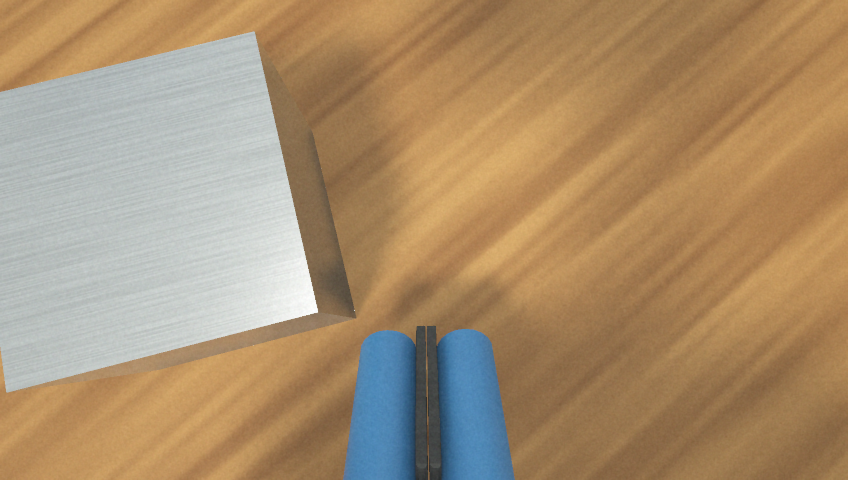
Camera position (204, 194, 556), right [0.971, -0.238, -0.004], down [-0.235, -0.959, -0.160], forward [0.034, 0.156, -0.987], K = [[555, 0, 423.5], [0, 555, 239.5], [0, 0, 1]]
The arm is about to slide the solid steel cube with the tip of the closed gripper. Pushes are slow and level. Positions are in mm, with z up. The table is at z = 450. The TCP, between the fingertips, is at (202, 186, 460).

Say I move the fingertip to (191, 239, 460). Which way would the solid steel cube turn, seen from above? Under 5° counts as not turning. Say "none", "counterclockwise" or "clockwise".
counterclockwise
